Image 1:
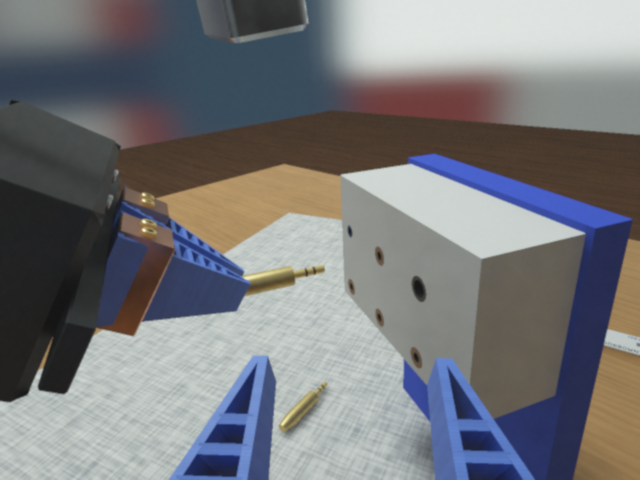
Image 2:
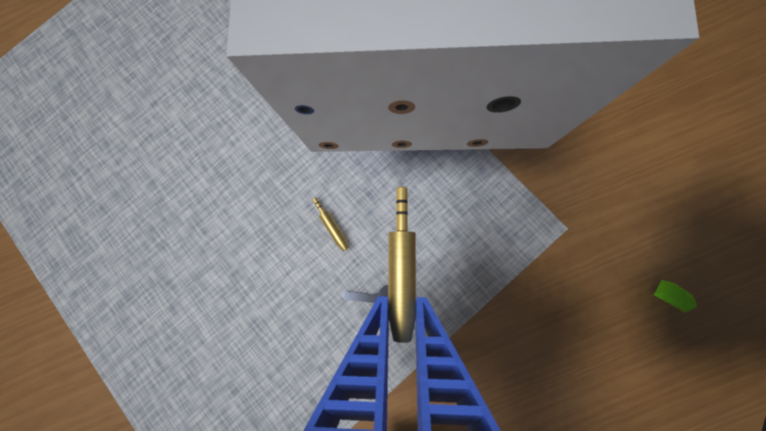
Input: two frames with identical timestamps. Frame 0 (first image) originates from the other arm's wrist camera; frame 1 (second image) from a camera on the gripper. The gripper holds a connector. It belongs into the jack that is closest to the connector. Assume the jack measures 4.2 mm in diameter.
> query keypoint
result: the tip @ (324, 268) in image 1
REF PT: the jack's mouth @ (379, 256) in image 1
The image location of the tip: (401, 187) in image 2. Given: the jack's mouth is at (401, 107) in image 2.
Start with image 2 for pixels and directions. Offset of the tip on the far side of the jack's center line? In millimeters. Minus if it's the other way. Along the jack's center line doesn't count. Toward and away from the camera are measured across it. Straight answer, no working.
0
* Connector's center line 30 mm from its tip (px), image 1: (254, 283)
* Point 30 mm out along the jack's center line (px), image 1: (315, 270)
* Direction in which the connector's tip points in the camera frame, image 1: [0.93, -0.18, 0.31]
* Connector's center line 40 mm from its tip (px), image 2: (402, 321)
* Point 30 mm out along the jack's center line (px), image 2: (401, 199)
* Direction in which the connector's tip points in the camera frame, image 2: [0.01, -0.99, 0.13]
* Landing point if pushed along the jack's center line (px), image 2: (401, 107)
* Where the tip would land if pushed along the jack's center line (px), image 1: (379, 256)
